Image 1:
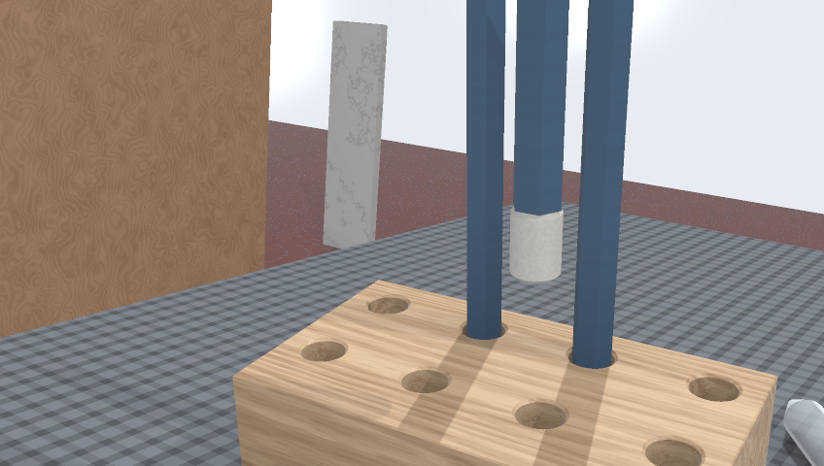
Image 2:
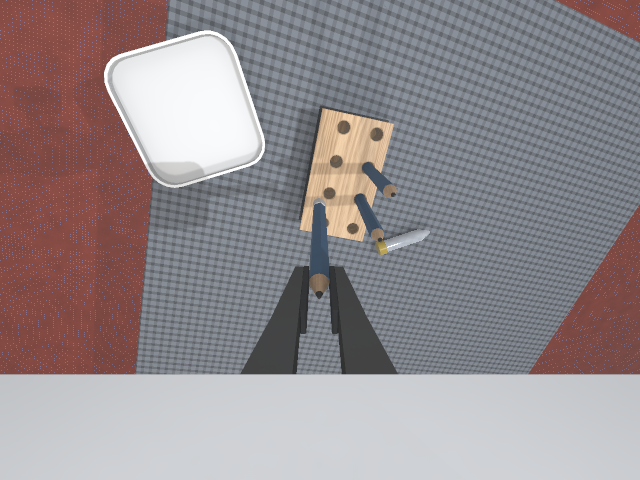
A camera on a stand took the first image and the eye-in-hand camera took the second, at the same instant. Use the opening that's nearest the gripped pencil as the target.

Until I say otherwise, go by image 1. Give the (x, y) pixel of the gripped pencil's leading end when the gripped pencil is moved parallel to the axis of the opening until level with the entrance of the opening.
(530, 436)
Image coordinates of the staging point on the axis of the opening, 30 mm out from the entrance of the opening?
(544, 292)
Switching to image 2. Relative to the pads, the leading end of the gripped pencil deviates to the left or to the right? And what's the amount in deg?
0 degrees
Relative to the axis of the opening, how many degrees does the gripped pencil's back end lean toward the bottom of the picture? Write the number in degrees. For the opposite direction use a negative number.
0
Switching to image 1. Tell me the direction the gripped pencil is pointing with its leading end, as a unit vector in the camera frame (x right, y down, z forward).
[0.02, 0.93, 0.37]
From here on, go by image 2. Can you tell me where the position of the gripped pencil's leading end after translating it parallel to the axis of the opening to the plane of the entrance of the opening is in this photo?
(319, 193)
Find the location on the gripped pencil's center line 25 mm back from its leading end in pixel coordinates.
(319, 212)
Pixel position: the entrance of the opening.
(329, 193)
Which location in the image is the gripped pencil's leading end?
(319, 203)
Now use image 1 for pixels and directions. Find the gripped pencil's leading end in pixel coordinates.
(535, 275)
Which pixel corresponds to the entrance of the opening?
(540, 413)
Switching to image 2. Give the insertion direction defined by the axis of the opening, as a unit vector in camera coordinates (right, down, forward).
[0.00, -0.37, 0.93]
